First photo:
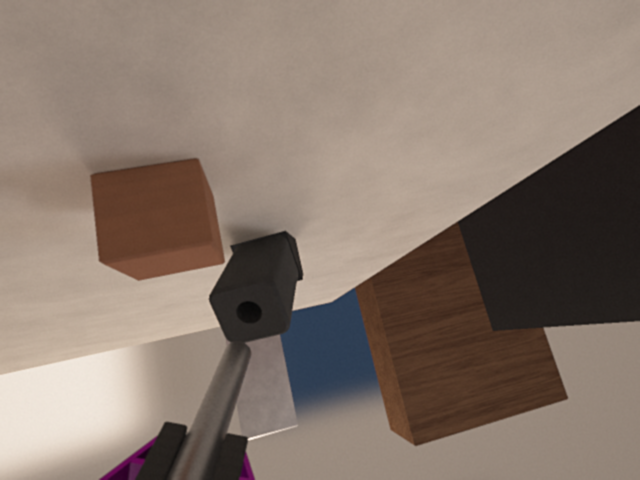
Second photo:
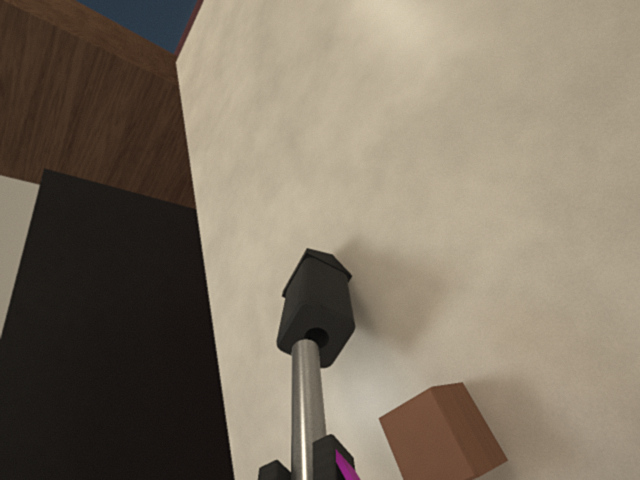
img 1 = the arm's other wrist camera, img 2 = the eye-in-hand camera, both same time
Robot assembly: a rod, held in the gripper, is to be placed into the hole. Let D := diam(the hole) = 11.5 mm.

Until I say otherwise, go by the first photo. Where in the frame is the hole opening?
(249, 312)

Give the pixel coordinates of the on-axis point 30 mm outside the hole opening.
(233, 356)

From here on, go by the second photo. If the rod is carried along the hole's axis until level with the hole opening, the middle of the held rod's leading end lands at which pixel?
(306, 325)

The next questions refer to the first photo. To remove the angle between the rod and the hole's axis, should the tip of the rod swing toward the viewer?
yes

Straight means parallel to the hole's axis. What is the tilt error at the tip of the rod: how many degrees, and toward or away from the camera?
7.2° away from the camera

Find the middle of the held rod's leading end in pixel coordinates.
(238, 351)

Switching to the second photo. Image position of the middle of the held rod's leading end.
(305, 348)

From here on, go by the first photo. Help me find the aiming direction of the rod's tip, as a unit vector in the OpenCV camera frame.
[0.00, -0.25, 0.97]

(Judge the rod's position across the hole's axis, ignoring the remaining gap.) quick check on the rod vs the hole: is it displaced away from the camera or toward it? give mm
away from the camera, 8.0 mm

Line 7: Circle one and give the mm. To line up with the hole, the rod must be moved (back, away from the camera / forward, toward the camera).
Forward, toward the camera, 8.0 mm

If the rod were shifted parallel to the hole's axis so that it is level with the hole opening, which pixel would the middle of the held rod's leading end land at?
(246, 327)

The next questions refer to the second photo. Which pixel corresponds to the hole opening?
(316, 338)

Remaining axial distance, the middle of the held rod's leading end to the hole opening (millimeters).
16.8 mm

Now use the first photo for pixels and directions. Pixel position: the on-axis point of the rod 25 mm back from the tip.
(223, 390)

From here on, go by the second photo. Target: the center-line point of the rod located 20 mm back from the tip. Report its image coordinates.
(306, 388)

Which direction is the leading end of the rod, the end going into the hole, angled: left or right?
left
